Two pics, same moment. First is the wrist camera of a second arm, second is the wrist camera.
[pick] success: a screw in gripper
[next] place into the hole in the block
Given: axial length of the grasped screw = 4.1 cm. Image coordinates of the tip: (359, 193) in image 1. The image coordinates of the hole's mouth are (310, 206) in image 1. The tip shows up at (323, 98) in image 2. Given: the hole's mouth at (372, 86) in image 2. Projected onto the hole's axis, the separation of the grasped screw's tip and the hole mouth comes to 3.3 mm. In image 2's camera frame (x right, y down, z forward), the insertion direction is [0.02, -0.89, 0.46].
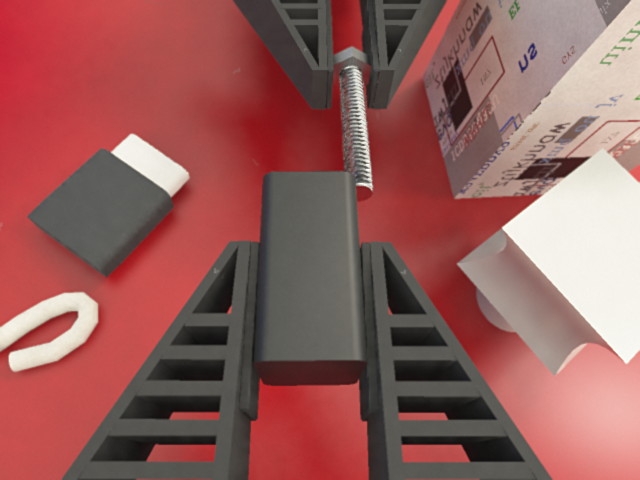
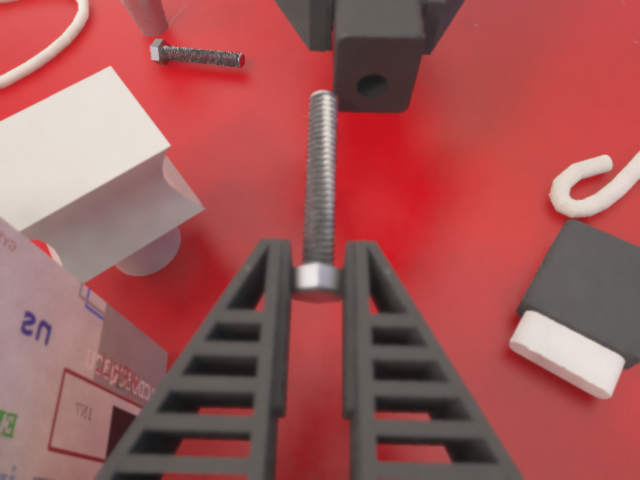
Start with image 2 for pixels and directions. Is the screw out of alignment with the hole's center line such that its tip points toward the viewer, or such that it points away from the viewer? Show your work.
If it were straight, the screw would be seen about 46° from end-on
It's seen about 52° from end-on
Its back end leans 52 - 46 = 6° away from the viewer, so its tip points toward the viewer
Final answer: toward
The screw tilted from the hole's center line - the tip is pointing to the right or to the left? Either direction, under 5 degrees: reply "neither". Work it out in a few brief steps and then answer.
Tip at (323, 98)
30 mm back along its center line: (319, 235)
If it were straight, that would be at (320, 228)
The difference has a component of 2.9 px to the left
At about 5.64 px/mm, that's 2.9 / 5.64 = 0.5 mm
Its back end leans asin(0.5 / 30) = 1° that way, so its tip points to the right
Final answer: neither
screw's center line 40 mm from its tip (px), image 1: (350, 67)
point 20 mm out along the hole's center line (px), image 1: (309, 128)
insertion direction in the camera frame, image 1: [0.01, 0.89, -0.46]
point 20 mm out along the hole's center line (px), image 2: (375, 166)
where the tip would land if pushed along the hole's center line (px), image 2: (324, 86)
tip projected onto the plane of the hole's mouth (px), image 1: (360, 207)
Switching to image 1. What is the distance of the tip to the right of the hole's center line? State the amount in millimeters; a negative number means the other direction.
9.9
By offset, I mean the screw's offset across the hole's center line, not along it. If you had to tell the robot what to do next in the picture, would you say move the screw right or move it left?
I'd say move it left.
